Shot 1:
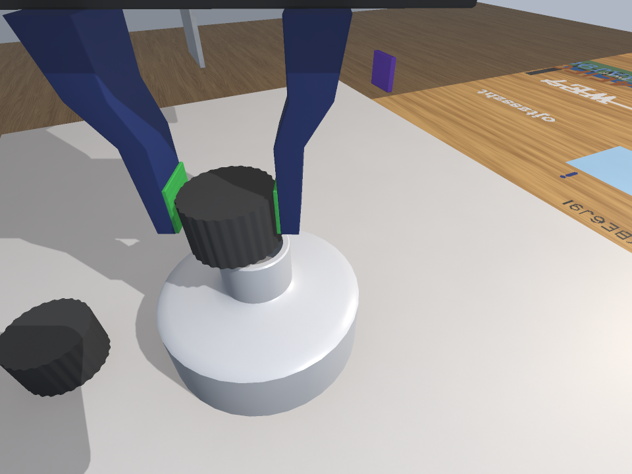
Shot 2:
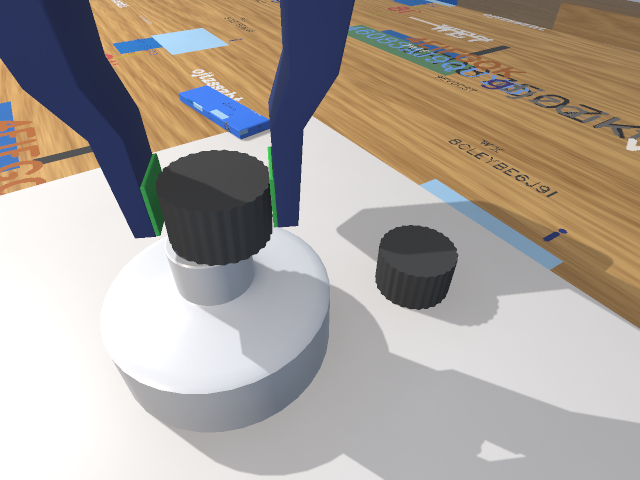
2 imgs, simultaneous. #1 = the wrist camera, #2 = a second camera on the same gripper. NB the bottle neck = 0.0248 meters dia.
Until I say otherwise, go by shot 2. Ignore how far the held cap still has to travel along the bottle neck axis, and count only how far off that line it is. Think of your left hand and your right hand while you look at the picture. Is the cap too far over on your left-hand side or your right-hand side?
It's too far over on the right-hand side.
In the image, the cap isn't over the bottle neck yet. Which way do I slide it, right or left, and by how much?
Left, 5 mm
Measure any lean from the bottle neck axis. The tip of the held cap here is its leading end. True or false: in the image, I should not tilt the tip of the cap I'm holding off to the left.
True
